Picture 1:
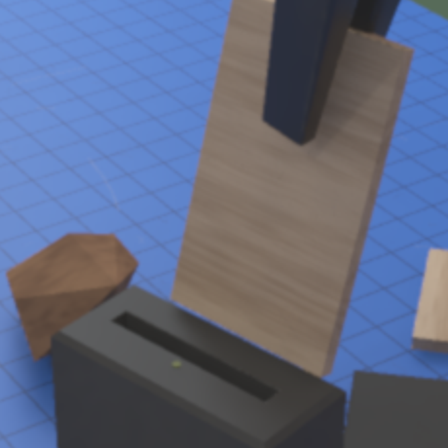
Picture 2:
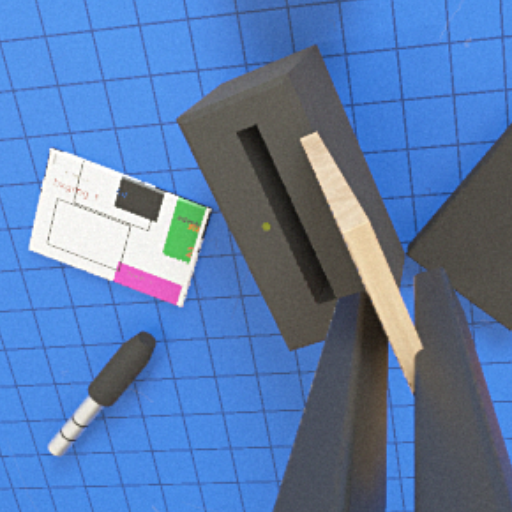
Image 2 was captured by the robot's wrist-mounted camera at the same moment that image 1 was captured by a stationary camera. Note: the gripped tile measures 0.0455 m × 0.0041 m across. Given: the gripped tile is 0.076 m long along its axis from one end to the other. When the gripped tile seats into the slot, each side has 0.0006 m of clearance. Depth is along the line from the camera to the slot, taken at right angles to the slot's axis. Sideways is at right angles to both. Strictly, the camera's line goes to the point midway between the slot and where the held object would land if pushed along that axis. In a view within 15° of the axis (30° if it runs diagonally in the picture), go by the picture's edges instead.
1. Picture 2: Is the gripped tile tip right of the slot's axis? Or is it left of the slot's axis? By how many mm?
right, 13.1 mm
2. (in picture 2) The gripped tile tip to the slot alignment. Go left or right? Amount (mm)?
left, 13.1 mm
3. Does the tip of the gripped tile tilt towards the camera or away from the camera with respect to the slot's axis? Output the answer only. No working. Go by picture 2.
away
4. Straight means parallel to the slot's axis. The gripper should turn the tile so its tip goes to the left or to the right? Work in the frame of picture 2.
So the tip goes to the right.
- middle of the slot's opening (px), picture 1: (192, 354)
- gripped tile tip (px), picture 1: (248, 336)
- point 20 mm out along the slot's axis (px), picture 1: (193, 282)
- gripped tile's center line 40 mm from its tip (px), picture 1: (285, 174)
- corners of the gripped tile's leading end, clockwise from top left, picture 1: (169, 299), (180, 296), (331, 374), (320, 378)
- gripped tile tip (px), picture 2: (346, 223)
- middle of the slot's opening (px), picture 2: (287, 218)
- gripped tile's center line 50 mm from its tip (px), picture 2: (383, 298)
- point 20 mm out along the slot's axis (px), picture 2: (270, 251)
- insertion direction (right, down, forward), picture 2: [0.12, -0.38, 0.92]
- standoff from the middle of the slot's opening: 0.9 mm
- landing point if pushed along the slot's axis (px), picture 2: (347, 222)
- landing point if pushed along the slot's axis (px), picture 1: (248, 339)
